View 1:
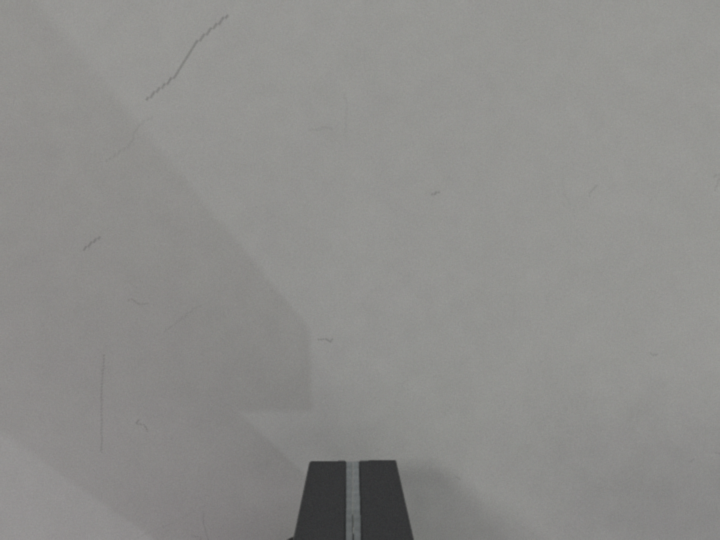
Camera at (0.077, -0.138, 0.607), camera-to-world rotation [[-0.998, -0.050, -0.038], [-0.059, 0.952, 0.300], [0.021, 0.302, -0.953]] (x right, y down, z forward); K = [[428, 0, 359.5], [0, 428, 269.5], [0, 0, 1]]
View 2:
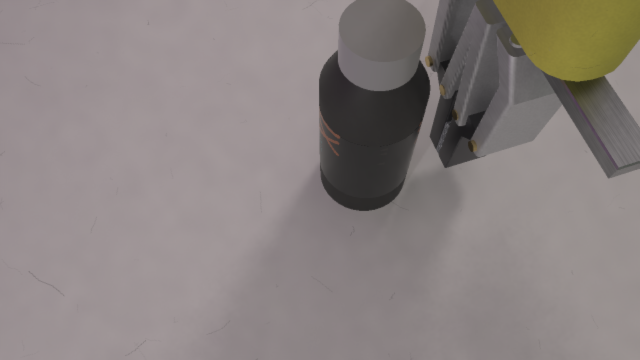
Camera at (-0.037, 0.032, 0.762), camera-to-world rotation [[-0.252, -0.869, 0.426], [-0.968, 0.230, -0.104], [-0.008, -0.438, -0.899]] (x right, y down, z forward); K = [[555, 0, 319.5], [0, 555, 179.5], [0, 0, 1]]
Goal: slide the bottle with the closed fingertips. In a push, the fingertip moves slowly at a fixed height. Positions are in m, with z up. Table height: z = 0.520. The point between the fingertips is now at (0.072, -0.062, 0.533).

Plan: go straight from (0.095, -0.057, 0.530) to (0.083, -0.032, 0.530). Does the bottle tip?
No.
